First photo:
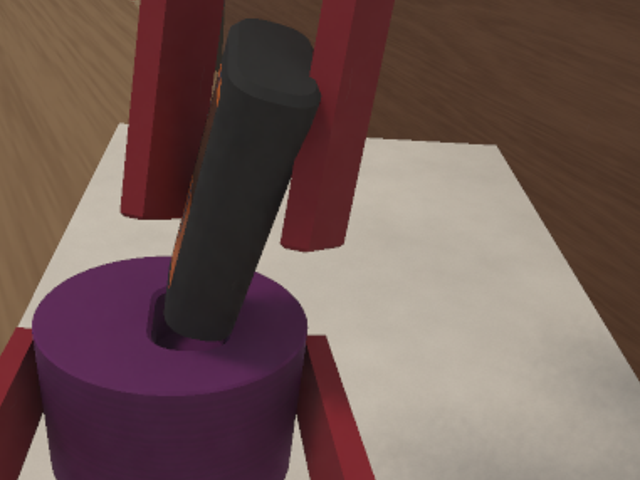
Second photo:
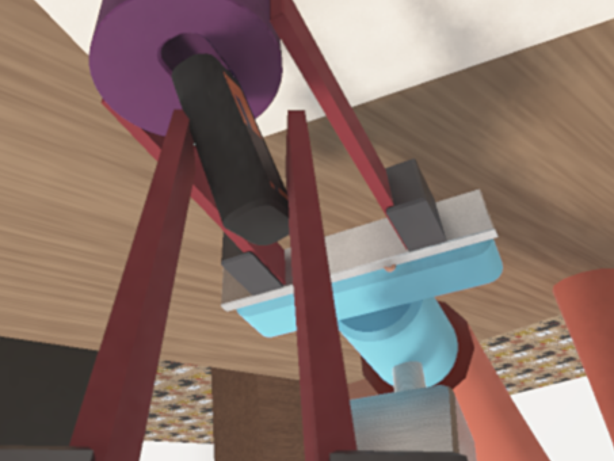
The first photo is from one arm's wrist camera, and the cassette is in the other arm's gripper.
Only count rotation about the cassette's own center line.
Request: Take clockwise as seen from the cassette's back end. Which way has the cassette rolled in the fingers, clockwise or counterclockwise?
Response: Counterclockwise

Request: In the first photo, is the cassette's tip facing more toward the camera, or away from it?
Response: Away

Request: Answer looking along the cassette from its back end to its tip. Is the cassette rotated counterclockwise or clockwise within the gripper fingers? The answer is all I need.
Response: Counterclockwise
